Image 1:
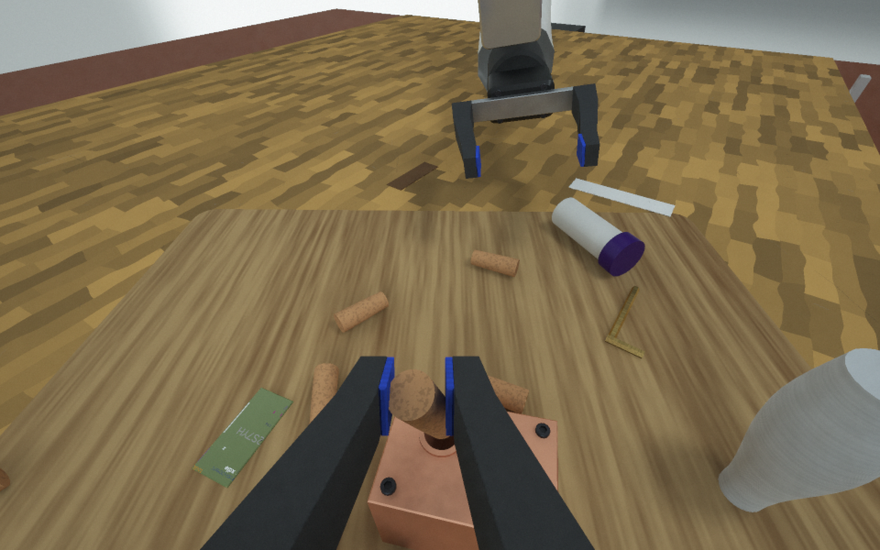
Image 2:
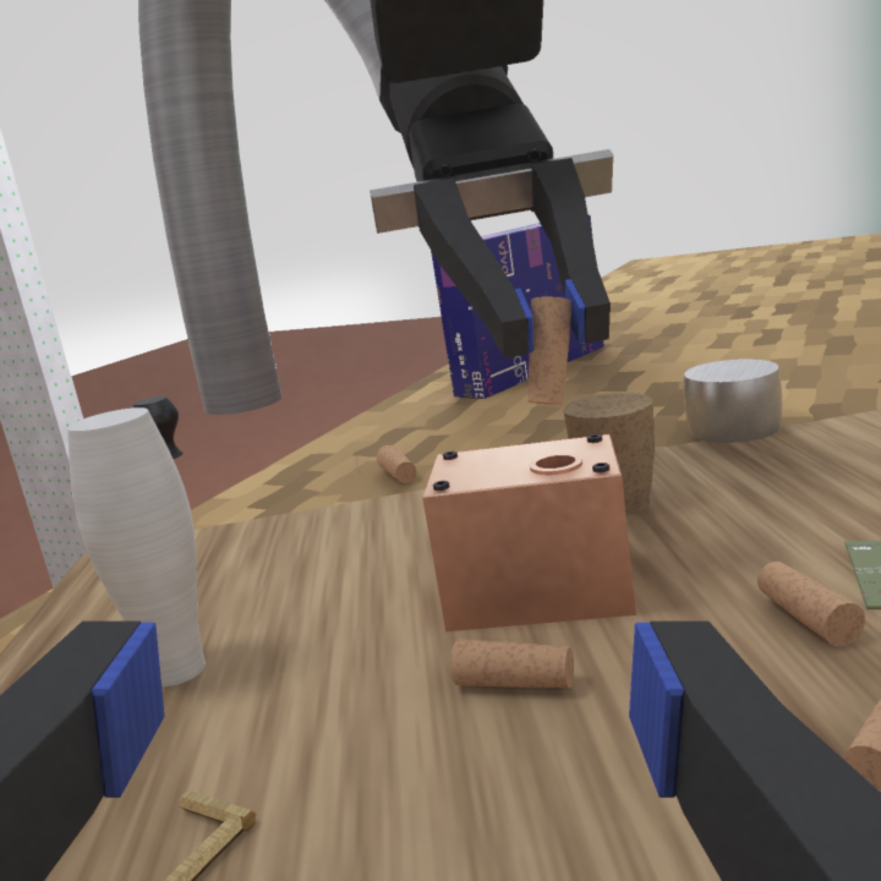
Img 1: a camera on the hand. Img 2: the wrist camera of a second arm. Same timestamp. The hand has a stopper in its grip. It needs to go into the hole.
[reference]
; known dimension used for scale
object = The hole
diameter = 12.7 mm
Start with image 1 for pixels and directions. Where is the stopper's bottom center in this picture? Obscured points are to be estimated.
(441, 420)
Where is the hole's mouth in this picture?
(441, 432)
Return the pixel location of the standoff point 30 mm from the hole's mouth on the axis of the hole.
(441, 386)
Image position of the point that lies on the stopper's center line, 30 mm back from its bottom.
(412, 396)
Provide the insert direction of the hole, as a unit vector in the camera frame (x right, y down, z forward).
[0.01, 0.74, 0.67]
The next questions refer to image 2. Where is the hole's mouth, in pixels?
(555, 461)
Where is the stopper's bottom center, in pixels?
(545, 403)
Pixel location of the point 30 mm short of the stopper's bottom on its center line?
(551, 307)
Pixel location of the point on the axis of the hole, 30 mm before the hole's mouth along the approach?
(543, 368)
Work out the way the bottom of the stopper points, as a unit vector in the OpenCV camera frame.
[-0.06, 1.00, 0.00]
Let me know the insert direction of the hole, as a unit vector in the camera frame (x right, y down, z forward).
[0.16, 0.95, 0.28]
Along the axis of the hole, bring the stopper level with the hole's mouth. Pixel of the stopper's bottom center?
(552, 457)
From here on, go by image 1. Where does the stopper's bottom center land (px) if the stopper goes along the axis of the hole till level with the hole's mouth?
(441, 445)
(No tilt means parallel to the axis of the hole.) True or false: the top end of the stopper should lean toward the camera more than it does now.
False
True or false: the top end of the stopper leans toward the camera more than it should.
True
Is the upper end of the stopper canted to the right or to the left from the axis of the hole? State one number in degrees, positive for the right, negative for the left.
-14.0
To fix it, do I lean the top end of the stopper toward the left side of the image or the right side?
Right side
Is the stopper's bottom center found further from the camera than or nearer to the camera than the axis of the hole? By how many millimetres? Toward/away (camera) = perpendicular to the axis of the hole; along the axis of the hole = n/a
Nearer, 4.8 mm
